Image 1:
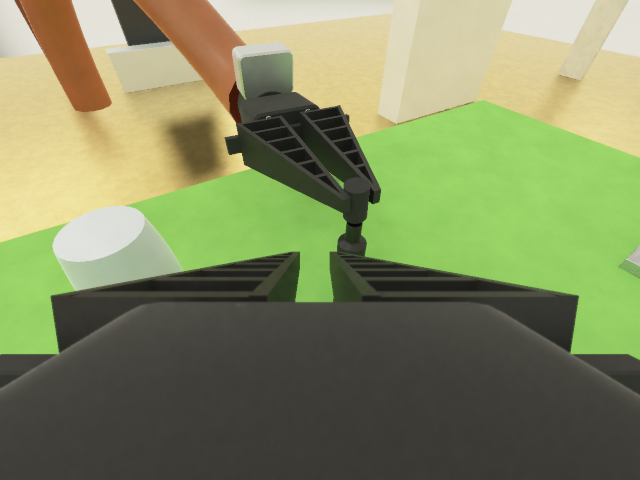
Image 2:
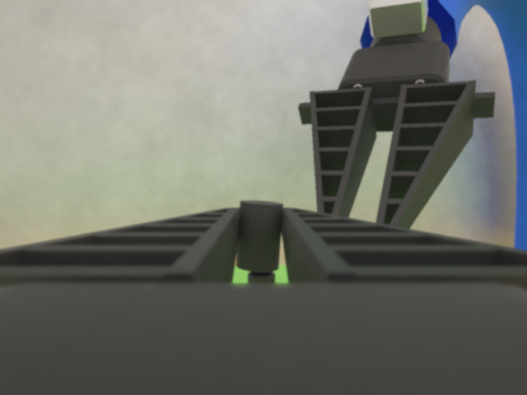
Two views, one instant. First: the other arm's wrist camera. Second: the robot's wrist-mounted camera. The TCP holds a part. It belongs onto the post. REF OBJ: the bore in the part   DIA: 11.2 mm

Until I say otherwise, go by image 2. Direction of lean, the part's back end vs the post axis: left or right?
Right

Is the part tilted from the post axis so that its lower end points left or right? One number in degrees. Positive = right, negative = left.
-4

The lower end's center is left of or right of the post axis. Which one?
Left

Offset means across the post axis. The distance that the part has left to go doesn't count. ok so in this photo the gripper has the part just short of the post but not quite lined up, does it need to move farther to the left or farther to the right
farther to the right

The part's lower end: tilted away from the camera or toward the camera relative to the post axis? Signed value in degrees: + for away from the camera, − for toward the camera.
-1

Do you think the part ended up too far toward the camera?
Yes

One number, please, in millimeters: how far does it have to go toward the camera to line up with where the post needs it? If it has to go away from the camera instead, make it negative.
-3 mm

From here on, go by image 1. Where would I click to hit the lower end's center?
(354,215)

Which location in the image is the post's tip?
(354,222)

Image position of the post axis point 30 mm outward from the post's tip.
(359,181)

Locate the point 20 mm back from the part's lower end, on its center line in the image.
(356,190)

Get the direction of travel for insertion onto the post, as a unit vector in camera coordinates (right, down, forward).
[0.00, 0.70, 0.72]

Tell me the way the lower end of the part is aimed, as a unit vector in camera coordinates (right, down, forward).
[0.06, 0.67, 0.74]

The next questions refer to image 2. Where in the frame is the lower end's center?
(257,267)

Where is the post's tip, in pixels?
(261,273)

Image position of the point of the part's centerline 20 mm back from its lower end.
(261,211)

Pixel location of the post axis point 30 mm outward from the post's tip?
(261,191)

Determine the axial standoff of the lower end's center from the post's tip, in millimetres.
3 mm

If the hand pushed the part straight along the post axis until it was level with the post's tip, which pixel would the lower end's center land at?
(257,275)

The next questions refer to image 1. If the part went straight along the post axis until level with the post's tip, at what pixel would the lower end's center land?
(354,219)

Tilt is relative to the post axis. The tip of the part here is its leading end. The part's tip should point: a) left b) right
a

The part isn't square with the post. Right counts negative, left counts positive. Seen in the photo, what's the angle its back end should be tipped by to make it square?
-3°
